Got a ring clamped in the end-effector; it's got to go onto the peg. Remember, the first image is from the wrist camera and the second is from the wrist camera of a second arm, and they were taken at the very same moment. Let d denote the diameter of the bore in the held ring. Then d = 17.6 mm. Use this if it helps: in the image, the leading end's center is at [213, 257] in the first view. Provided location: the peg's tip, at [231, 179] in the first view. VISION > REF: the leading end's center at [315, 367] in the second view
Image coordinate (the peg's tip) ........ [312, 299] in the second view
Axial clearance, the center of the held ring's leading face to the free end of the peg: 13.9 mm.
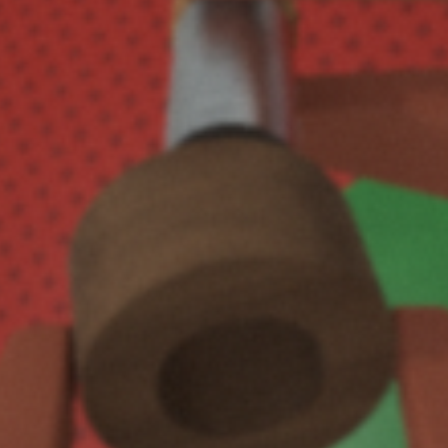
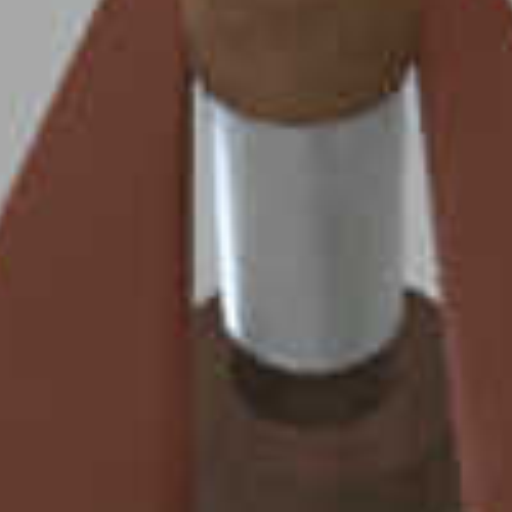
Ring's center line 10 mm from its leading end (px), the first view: [227, 318]
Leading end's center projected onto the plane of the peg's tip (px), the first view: [215, 180]
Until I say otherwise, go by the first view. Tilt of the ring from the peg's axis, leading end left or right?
Left
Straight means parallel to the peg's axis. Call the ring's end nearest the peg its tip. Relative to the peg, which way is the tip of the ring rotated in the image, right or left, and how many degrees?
Left, 10 degrees
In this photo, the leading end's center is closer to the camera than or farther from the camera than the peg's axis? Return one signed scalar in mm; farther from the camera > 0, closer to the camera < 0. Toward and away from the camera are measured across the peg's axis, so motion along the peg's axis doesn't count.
0
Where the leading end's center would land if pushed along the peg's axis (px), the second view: [311, 283]
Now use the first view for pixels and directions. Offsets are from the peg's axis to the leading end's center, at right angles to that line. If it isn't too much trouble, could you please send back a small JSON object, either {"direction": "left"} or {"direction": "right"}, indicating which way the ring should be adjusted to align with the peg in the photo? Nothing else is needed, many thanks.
{"direction": "right"}
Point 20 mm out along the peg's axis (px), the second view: [318, 416]
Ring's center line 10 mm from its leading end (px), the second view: [319, 433]
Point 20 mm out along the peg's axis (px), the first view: [230, 294]
